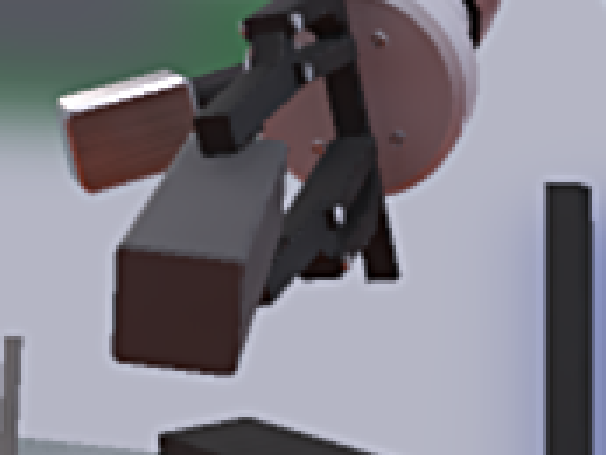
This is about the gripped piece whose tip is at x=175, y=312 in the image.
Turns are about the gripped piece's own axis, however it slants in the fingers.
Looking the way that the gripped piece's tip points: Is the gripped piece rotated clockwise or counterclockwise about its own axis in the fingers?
counterclockwise
